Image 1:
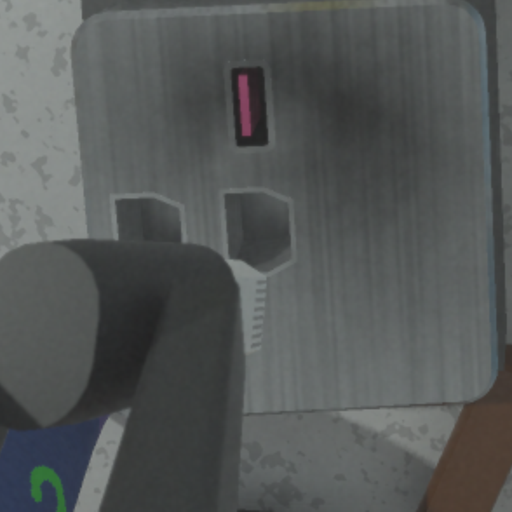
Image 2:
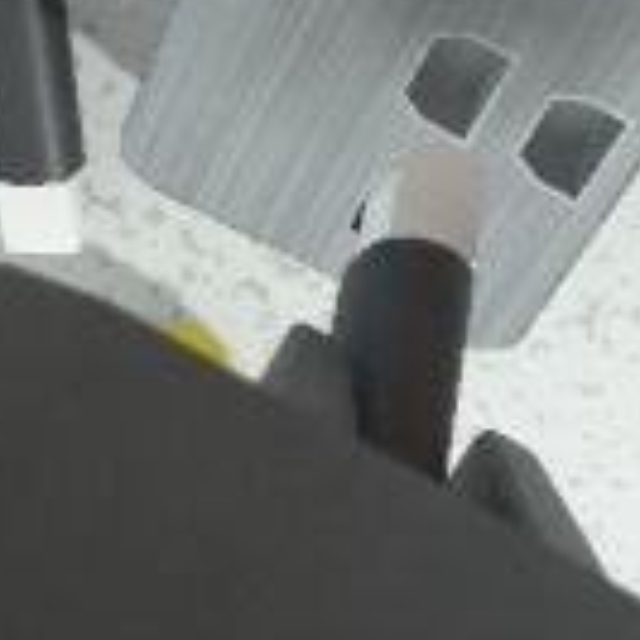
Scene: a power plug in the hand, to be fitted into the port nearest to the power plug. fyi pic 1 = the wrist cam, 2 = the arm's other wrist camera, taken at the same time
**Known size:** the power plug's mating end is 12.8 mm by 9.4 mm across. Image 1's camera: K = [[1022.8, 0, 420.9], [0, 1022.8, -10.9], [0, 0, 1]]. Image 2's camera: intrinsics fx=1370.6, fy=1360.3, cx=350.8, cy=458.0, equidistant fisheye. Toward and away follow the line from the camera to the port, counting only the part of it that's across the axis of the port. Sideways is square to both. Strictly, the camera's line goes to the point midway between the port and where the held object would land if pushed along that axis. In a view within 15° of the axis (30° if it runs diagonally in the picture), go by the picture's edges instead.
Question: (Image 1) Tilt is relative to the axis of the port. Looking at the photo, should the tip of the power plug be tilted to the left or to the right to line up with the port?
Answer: To the left.

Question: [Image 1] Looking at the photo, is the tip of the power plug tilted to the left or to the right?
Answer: To the right.

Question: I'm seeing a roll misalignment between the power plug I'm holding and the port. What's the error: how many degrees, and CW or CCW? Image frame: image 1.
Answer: 3.6° CW

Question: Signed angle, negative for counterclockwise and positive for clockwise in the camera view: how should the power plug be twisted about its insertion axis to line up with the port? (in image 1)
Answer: -3.6°

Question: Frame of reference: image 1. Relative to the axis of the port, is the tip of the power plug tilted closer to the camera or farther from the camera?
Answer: Farther
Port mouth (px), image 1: [258, 232]
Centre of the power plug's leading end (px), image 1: [230, 310]
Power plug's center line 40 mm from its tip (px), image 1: [74, 329]
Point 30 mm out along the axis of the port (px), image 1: [226, 320]
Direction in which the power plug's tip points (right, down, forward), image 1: [0.19, 0.25, 0.95]
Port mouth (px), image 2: [454, 83]
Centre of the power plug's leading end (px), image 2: [425, 174]
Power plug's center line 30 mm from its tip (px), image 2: [385, 407]
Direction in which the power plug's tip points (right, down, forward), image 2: [0.16, -0.89, 0.42]
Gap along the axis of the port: 27 mm
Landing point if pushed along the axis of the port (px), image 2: [454, 83]
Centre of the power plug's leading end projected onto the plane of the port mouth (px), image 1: [258, 232]

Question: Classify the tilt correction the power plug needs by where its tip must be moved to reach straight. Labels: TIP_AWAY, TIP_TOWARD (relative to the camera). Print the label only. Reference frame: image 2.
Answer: TIP_AWAY

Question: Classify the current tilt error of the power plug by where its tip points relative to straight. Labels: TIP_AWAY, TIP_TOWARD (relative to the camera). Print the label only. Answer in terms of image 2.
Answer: TIP_TOWARD
